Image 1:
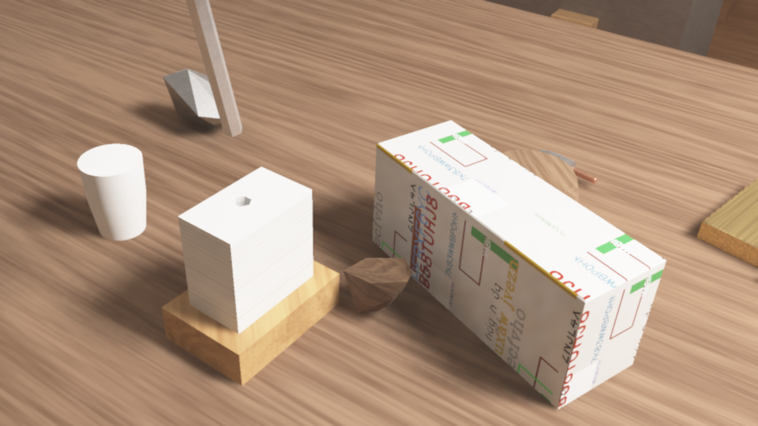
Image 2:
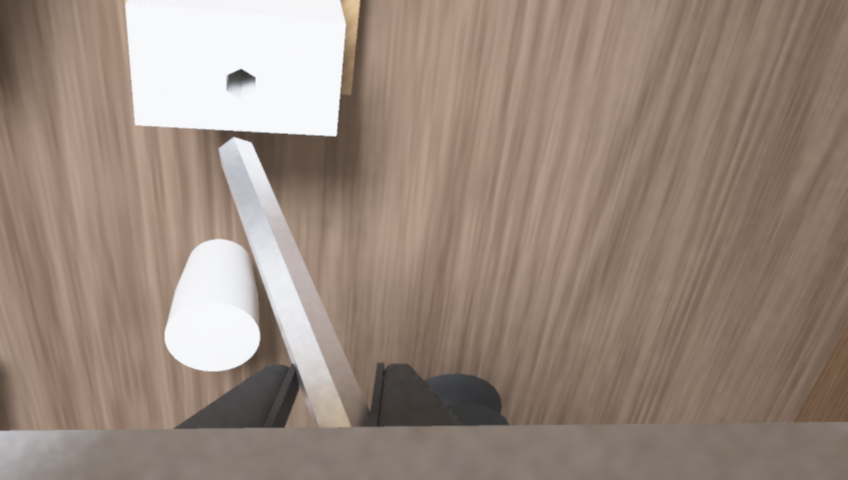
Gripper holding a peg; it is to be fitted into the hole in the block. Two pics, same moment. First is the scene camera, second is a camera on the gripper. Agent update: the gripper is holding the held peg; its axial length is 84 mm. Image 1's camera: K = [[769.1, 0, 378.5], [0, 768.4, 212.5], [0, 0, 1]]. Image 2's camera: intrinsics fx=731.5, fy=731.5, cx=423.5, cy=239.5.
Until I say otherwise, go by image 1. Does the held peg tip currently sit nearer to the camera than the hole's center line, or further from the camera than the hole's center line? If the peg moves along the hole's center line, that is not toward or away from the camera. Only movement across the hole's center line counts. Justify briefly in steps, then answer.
Image 1: tip at (233, 130), hole at (242, 201)
Image 2: tip at (236, 153), hole at (241, 84)
Let g be the gap along the axis, d the offset away from image 1's camera, and s the offset to the right in image 1
s ≈ -1.3 mm
In image 1 it looks 28.7 mm out along the axis: 0.83 g + 0.56 d = 28.7
In image 2 it looks 0.4 mm across the axis (right is positive): -0.63 d - 0.78 s = 0.4
Solving: g = 33.9 mm, d = 1.0 mm
Answer: further
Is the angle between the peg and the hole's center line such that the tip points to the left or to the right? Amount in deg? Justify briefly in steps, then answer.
Tip at (233, 130)
50 mm back along its center line: (203, 23)
If it were straight, that would be at (223, 11)
The difference has a component of 20.8 px to the left
At about 2.81 px/mm, that's 20.8 / 2.81 = 7.4 mm
Its tail end leans asin(7.4 / 50) = 9° that way, so its tip points to the right
Answer: 9° right
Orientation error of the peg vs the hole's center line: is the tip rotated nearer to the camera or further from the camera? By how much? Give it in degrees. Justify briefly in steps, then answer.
If it were straight, the peg would be seen about 61° from end-on
It's seen about 52° from end-on
Its tail end leans 61 - 52 = 9° nearer to the camera, so its tip points further from the camera
Answer: 9° further
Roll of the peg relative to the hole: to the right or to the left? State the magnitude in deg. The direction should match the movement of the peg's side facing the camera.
8° right
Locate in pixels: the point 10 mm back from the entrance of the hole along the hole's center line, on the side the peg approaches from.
(240, 181)
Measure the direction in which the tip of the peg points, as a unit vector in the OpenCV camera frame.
[0.08, 0.70, 0.71]
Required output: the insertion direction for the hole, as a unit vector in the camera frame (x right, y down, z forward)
[-0.04, 0.82, 0.58]
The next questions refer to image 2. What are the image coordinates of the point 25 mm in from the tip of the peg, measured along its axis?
(260, 214)
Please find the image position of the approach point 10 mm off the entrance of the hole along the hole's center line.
(239, 100)
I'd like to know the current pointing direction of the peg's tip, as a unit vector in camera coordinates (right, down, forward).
[-0.37, -0.54, 0.75]
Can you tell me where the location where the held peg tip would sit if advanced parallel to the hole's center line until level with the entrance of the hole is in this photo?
(242, 90)
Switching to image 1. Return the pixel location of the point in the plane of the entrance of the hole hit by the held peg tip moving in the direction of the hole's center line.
(238, 200)
